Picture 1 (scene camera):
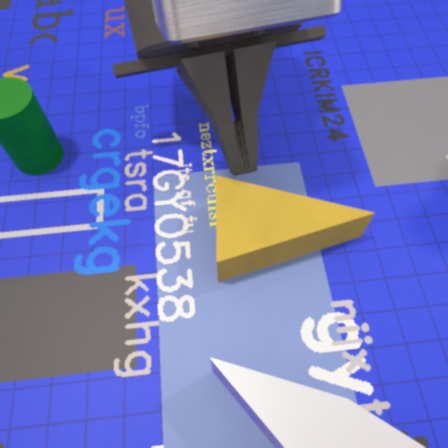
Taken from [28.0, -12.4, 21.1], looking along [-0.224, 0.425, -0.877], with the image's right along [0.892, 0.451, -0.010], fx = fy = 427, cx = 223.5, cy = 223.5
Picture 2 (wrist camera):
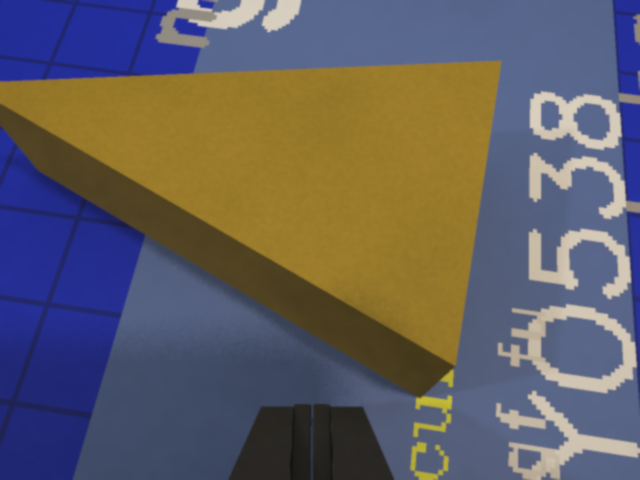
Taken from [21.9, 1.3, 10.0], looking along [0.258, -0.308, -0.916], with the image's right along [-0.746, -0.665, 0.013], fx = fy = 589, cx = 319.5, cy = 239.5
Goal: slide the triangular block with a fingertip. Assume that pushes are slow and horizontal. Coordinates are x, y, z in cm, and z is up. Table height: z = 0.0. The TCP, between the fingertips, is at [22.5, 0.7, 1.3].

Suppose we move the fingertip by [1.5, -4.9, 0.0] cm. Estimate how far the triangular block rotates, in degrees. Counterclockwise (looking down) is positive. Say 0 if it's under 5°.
55

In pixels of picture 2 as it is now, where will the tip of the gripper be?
[435, 151]

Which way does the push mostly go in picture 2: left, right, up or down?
up

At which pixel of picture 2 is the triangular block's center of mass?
[301, 198]

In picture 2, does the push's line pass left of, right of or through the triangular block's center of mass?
Right of it
